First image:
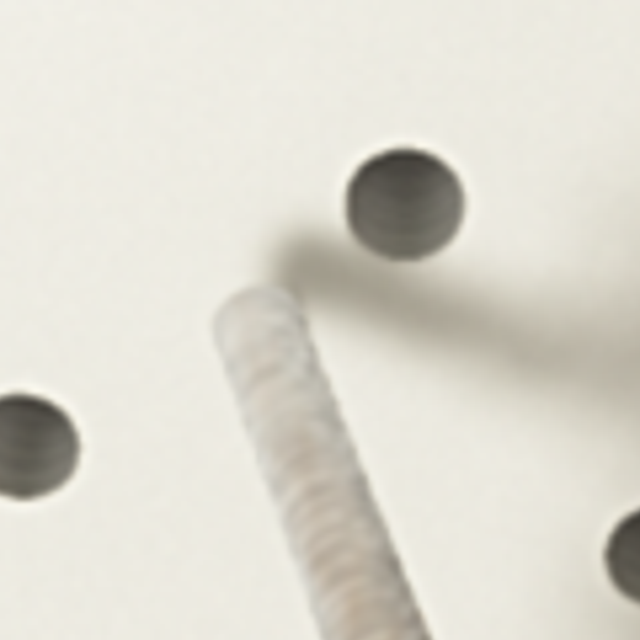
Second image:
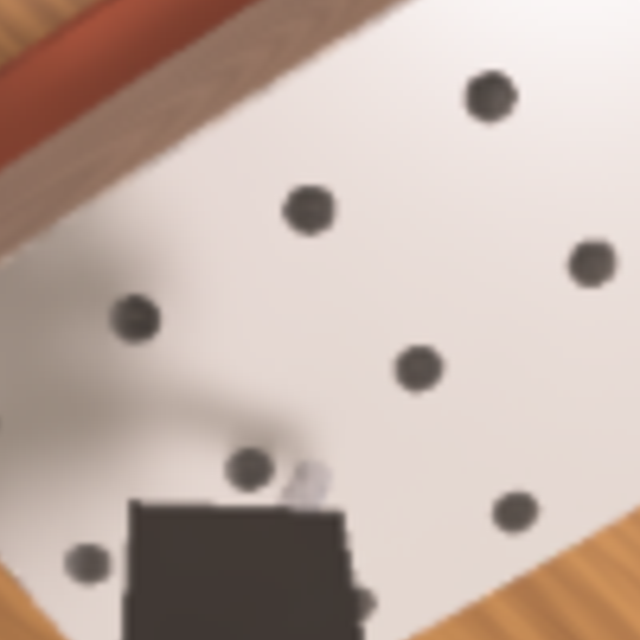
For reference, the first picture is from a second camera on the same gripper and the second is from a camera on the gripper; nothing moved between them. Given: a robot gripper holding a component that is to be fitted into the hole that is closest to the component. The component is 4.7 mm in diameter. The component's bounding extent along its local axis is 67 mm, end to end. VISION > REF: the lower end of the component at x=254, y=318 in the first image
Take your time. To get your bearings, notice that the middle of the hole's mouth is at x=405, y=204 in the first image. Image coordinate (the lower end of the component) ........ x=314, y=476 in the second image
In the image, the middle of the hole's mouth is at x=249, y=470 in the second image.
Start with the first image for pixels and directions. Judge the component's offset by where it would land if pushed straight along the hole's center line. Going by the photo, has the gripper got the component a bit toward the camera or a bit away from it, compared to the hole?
A bit away from the camera, 3.7 mm.
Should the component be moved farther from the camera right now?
No
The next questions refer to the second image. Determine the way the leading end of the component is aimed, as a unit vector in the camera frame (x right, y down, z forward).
[0.23, -0.22, 0.95]
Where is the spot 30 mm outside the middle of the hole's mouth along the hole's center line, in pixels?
x=258, y=603
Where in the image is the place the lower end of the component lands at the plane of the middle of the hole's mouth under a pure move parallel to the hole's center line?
x=310, y=447
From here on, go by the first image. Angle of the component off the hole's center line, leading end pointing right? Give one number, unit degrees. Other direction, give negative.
-15
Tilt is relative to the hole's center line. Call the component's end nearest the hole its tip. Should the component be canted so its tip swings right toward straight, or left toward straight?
Right
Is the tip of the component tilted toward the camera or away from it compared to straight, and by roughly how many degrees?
Toward the camera, 10°
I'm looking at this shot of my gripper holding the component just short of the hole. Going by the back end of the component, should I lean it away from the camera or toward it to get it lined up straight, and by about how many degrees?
Toward the camera, 10°
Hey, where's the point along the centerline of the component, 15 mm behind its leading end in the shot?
x=320, y=492
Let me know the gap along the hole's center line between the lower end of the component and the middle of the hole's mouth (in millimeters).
7.4
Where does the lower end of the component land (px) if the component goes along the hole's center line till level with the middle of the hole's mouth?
x=260, y=261
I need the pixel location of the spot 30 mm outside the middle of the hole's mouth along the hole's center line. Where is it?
x=402, y=456
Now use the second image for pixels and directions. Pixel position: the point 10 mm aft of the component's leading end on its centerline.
x=299, y=503
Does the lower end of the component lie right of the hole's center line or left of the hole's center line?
Right
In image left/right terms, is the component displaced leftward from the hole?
No
